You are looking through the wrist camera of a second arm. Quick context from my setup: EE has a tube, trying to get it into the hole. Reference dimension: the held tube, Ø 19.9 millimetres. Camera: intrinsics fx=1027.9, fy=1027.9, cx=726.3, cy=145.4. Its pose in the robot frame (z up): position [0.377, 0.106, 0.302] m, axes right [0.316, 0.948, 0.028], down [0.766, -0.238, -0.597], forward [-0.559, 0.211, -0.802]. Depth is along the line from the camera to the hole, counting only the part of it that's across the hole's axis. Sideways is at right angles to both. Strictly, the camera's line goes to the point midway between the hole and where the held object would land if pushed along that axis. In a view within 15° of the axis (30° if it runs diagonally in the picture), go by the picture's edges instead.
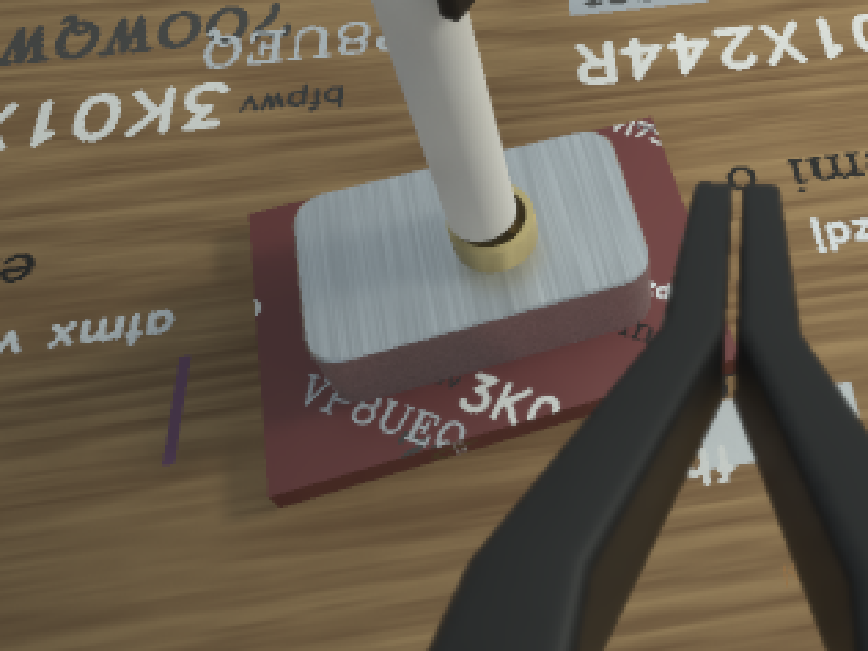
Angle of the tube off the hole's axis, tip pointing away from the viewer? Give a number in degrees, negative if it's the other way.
-1

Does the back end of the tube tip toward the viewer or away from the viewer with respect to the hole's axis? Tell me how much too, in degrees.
away, 1°

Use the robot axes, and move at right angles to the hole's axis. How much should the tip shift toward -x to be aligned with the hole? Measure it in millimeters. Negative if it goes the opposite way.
-1.1

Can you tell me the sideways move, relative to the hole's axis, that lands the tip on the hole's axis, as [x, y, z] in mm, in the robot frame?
[1.1, 1.9, 0.0]

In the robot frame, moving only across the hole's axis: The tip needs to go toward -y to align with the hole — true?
no

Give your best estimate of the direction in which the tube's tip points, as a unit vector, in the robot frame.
[0.02, 0.00, -1.00]
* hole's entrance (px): (490, 217)
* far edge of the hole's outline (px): (482, 189)
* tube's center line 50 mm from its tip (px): (448, 100)
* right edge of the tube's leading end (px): (515, 202)
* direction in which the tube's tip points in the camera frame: [-0.02, 0.62, 0.79]
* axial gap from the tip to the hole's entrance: 1.6 mm
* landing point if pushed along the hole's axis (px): (482, 215)
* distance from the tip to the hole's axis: 2.2 mm
